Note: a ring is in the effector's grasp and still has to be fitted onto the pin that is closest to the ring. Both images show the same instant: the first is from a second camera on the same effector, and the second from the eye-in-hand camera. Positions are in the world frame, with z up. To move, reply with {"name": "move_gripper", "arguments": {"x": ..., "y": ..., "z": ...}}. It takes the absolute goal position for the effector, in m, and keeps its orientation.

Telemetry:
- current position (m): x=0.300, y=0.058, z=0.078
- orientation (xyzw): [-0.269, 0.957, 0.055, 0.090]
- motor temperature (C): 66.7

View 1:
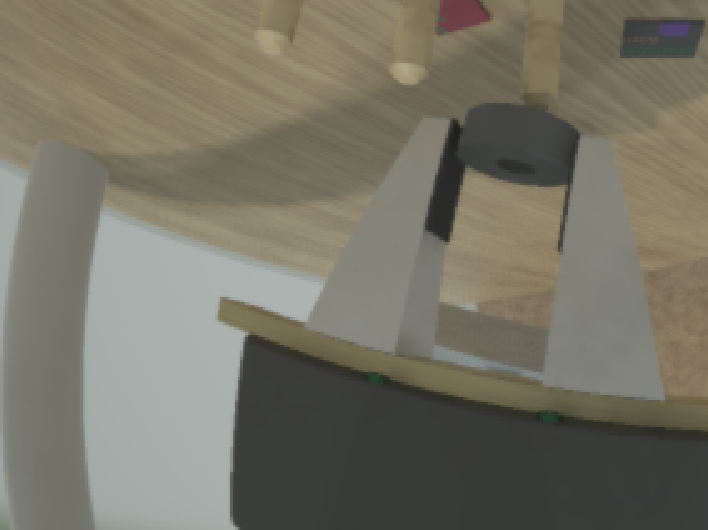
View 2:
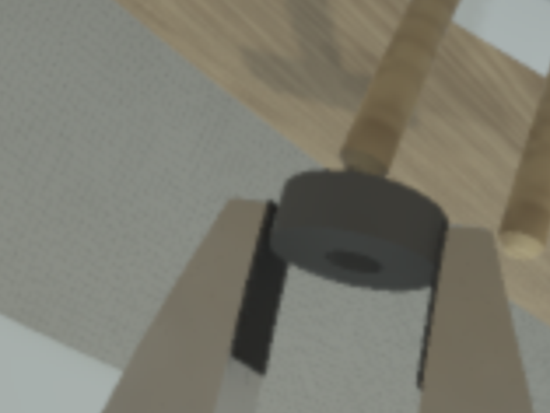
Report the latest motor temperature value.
66.7 C
